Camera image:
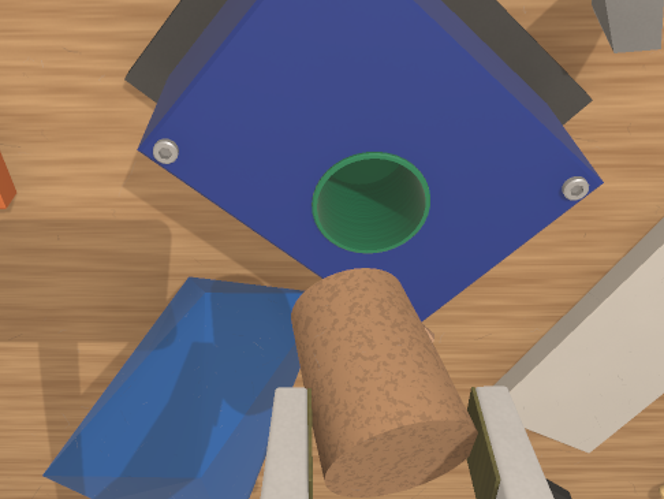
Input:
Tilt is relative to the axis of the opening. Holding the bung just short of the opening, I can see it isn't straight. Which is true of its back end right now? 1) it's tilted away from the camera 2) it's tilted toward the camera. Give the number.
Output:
1
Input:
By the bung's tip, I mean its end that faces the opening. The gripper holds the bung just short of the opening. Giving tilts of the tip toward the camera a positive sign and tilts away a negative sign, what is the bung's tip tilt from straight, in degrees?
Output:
+14°
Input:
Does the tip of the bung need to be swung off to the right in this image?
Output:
Yes.
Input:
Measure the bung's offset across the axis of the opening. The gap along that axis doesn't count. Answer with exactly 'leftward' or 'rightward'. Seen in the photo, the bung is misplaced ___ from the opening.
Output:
leftward
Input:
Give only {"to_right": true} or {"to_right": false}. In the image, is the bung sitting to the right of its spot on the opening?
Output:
{"to_right": false}
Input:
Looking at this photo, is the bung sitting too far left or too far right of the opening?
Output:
It's sitting too far left.
